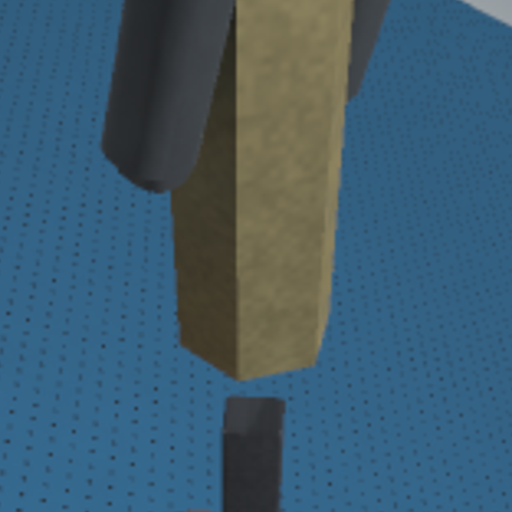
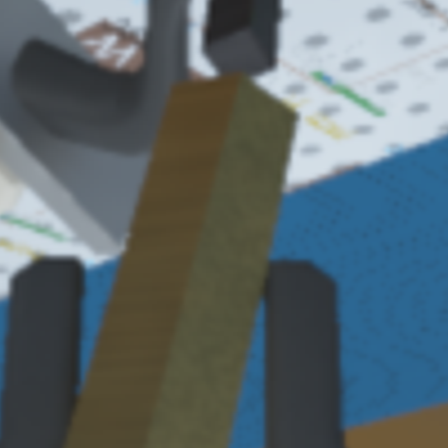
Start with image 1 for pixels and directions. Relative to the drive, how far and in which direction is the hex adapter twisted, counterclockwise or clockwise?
It's twisted 9° clockwise.
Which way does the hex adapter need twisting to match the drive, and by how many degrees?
Counterclockwise, 9°
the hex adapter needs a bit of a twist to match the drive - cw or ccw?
ccw
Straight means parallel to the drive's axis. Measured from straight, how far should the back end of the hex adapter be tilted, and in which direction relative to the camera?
7°, away from the camera
